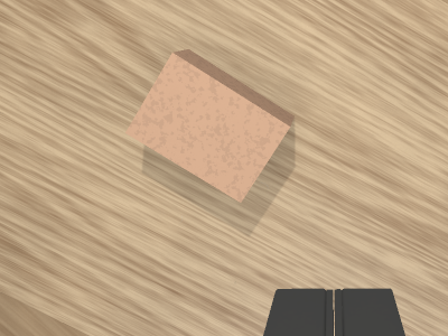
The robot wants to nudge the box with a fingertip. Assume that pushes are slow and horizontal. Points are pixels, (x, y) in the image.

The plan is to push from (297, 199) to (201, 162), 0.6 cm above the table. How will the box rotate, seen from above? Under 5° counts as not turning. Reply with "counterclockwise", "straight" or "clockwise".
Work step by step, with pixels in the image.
In the image, it goes mostly left.
The center of mass is at (214, 124). Projected to the push's height, it's at (217, 121).
The push's line passes below the center of mass.
Pushing left, below the center of mass, turns it clockwise.
Answer: clockwise
